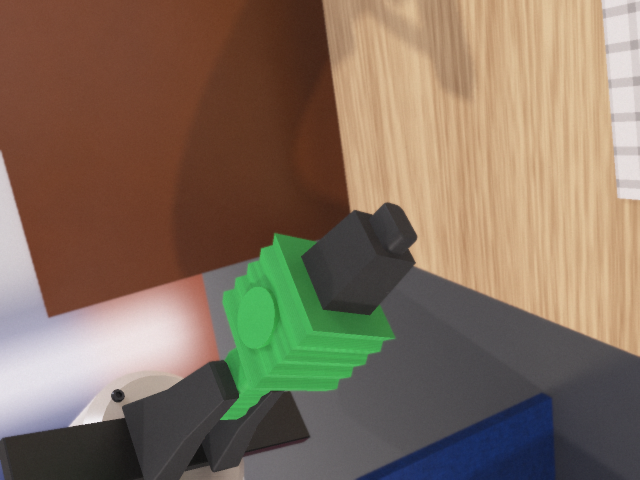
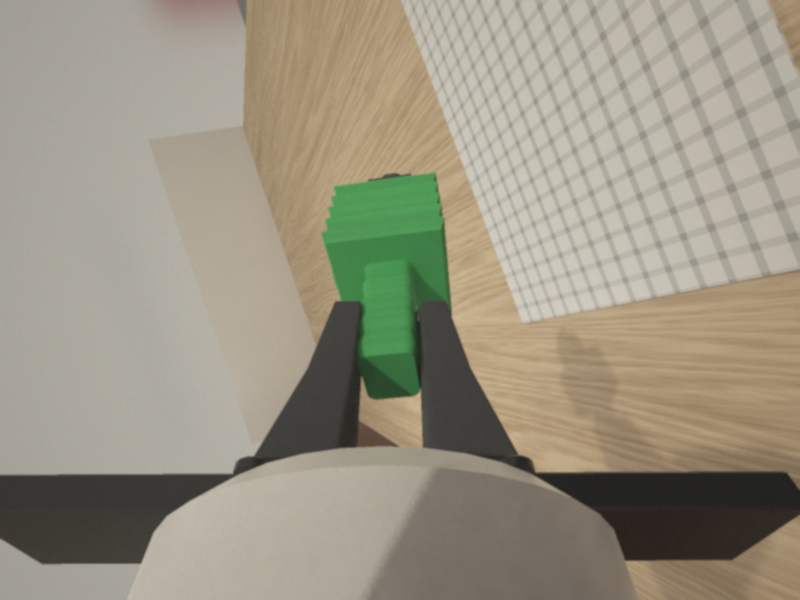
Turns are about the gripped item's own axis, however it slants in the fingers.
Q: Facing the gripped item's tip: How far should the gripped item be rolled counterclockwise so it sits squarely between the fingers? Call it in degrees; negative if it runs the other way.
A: 8
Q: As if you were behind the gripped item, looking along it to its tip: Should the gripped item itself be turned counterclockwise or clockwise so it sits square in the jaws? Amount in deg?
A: 8° clockwise
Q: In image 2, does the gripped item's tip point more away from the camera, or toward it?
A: away
